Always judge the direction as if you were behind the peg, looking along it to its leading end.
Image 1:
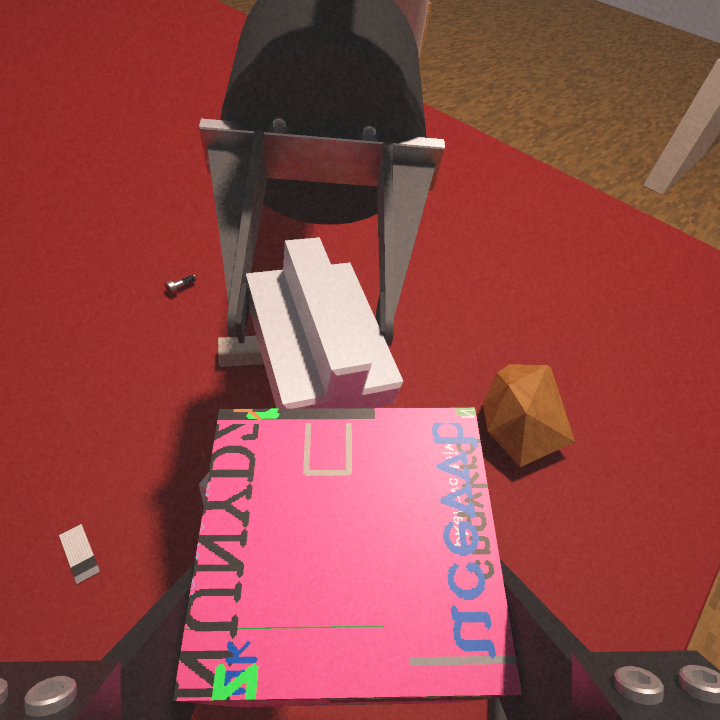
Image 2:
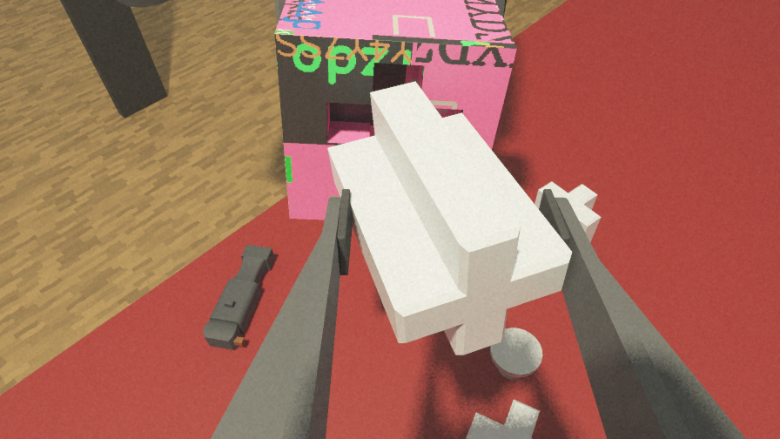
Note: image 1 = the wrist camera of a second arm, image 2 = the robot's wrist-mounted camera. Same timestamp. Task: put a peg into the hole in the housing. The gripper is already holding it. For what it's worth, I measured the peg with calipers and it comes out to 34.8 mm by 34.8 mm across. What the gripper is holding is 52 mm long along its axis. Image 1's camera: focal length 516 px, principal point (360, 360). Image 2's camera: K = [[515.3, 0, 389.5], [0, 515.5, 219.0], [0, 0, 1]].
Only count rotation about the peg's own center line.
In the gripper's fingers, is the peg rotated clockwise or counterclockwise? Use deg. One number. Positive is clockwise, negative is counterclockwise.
-4.5
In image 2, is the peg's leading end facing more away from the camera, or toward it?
Away
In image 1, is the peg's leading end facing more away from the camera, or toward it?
Toward
